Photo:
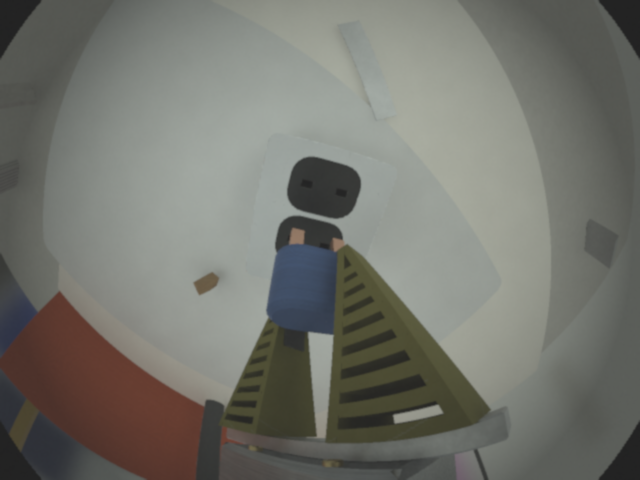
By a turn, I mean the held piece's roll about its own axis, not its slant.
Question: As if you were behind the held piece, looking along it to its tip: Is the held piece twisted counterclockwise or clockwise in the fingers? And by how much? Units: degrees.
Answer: counterclockwise, 26 degrees
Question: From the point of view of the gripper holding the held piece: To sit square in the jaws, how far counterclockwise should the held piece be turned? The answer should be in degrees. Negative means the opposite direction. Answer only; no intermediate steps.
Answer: -26
